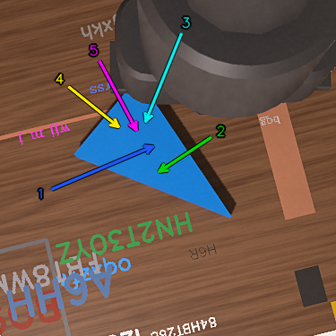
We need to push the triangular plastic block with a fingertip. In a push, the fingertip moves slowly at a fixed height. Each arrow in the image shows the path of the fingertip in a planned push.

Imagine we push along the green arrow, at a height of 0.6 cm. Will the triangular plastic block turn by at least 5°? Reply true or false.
true
